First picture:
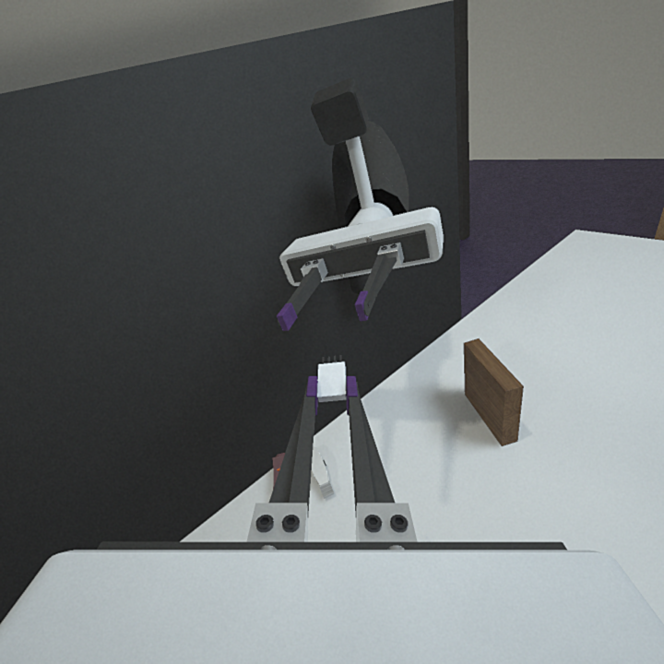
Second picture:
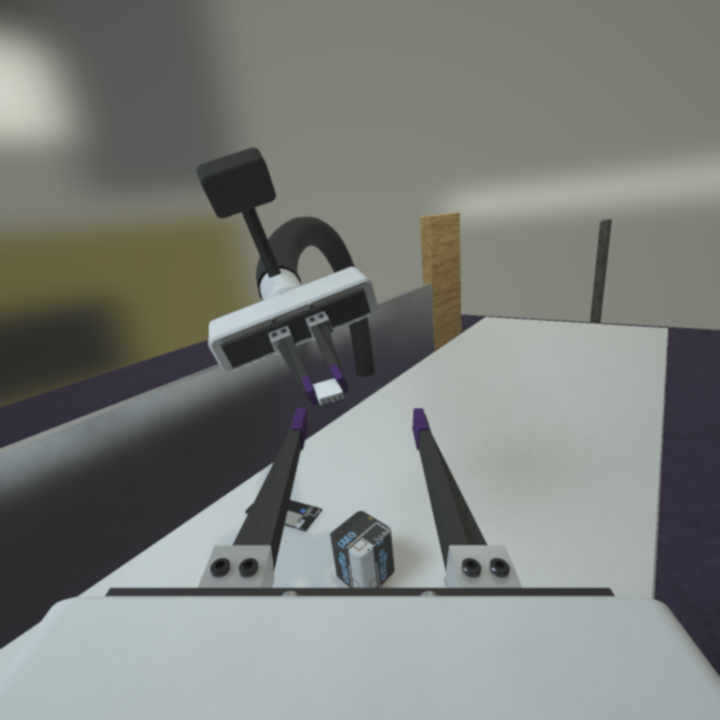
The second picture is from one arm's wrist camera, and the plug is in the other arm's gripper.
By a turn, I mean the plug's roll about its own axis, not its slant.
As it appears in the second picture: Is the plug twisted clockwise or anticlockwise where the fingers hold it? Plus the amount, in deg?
8° clockwise
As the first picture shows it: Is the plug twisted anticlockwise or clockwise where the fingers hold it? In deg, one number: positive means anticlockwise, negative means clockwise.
8
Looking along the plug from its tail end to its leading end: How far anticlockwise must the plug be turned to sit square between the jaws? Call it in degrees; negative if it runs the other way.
-8
